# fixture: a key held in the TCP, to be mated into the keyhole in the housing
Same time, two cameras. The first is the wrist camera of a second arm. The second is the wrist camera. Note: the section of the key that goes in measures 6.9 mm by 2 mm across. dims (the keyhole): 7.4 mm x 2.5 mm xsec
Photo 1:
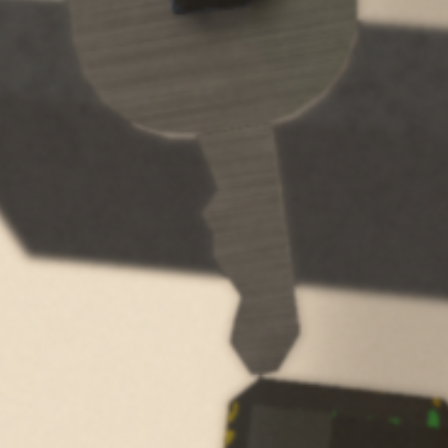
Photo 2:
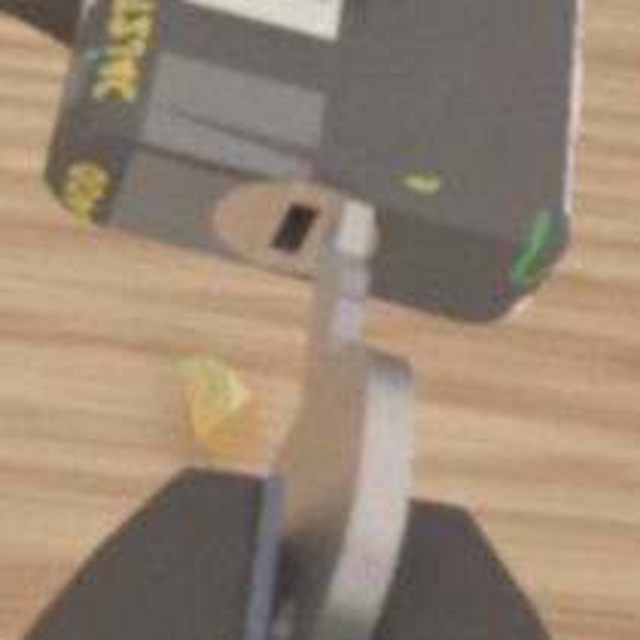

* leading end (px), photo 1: [264, 374]
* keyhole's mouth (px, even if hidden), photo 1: [342, 388]
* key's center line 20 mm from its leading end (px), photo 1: [231, 138]
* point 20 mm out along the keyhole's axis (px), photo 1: [368, 146]
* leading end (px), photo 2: [350, 199]
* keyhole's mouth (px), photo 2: [294, 228]
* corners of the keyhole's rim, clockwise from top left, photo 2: [291, 200], [322, 208], [297, 255], [267, 247]
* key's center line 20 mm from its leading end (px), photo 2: [329, 395]
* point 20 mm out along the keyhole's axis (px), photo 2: [258, 458]
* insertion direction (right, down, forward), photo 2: [0.19, -0.77, 0.61]
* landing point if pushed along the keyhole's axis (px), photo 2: [350, 195]
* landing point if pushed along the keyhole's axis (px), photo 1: [264, 379]
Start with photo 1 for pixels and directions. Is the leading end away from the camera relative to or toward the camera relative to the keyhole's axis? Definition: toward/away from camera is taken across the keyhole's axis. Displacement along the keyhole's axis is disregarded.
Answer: away
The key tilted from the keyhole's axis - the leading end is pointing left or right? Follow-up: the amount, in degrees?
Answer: 14.3° right
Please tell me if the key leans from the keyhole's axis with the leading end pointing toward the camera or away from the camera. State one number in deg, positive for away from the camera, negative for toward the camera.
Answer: 1.7
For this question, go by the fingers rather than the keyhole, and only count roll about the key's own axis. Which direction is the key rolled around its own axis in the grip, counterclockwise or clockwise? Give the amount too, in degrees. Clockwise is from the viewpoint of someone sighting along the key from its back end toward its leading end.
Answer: 17.1° clockwise
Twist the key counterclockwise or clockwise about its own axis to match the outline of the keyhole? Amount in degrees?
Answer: 4.8° counterclockwise
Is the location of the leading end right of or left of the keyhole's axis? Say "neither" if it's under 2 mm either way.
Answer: left
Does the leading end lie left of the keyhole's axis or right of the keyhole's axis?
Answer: left
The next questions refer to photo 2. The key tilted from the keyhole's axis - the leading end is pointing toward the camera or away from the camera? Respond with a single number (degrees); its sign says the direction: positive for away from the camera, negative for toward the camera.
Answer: 14.3
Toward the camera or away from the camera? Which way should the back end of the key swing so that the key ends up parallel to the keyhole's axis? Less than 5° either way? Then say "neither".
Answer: away
